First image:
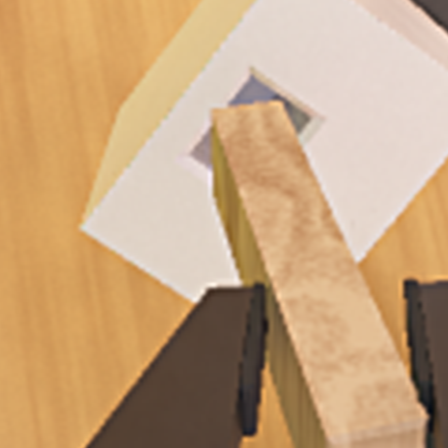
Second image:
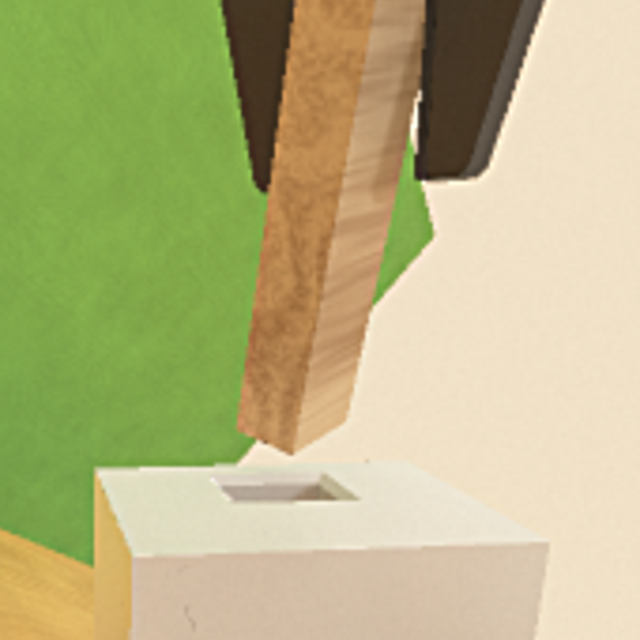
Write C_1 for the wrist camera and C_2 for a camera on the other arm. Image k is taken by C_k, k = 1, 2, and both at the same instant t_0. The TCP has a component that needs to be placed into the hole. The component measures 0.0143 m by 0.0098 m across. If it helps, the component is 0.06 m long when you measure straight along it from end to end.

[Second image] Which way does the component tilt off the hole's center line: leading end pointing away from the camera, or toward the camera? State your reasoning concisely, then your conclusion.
If it were straight, the component would be seen about 77° from end-on
It's seen about 61° from end-on
Its back end leans 77 - 61 = 16° toward the camera, so its leading end points away from the camera
Final answer: Away
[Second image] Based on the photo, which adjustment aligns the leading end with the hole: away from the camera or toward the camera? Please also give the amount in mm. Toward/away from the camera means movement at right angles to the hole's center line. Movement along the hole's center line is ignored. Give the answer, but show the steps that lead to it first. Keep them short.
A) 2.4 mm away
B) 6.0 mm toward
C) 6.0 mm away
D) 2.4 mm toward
The second image: leading end at (291, 428), hole at (280, 486)
The first image: leading end at (245, 146), hole at (250, 140)
Let g be the gap along the axis, d the offset away from the second image's camera, and s the offset to the right in the second image
s ≈ 0.9 mm
In the second image it looks 8.7 mm out along the axis: 0.96 g + 0.29 d = 8.7
In the first image it looks 0.9 mm out along the axis: 0.38 g - 0.76 d - 0.53 s = 0.9
Solving: g = 8.3 mm, d = 2.4 mm
Final answer: D
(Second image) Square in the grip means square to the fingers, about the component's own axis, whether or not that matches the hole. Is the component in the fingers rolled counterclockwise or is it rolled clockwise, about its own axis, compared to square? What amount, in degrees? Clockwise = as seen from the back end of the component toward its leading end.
3° clockwise
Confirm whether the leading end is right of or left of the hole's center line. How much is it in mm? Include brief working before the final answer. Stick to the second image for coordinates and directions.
Leading end at (291, 428), hole at (280, 486)
Gap along the axis ≈ 8.4 mm
Pushed straight in, it lands at (287, 482)
Its miss has a component of 6.2 px right
Scale that way ≈ 6.85 px/mm
Offset = 6.2 / 6.85 = 0.9 mm
Final answer: 0.9 mm right
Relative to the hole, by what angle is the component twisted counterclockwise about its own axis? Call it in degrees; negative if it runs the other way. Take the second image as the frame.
38
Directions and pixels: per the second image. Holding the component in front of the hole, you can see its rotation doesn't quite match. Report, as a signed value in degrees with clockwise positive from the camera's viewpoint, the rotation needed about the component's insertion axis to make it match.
+38 degrees
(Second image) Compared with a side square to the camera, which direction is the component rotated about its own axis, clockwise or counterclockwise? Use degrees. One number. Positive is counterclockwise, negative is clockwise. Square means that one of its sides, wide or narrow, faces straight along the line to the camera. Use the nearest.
-29
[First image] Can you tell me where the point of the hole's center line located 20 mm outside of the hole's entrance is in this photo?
(248, 198)
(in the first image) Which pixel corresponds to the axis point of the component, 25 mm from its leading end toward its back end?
(288, 257)
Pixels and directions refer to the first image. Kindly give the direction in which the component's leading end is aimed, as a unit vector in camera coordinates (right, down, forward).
[-0.25, -0.43, 0.87]
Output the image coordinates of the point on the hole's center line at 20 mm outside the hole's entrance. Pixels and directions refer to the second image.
(290, 353)
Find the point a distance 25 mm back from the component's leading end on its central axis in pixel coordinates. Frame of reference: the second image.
(320, 266)
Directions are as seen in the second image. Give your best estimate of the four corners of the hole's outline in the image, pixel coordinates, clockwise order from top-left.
(219, 477), (317, 474), (347, 496), (240, 499)
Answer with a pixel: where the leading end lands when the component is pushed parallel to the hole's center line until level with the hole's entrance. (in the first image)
(246, 124)
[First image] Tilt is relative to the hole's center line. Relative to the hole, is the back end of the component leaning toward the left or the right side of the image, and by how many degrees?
Toward the right side, 13 degrees
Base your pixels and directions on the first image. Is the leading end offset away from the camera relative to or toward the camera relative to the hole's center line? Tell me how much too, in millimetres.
2.5 mm toward
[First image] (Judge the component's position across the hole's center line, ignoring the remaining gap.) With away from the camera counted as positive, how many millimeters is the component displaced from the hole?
-2.5 mm
